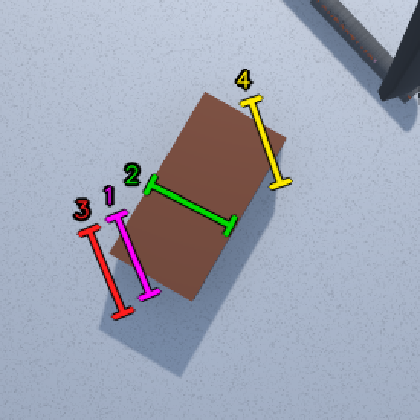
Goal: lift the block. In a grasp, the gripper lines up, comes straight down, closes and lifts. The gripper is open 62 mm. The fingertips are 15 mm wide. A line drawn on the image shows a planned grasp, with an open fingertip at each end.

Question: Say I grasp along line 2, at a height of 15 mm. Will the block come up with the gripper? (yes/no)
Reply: no
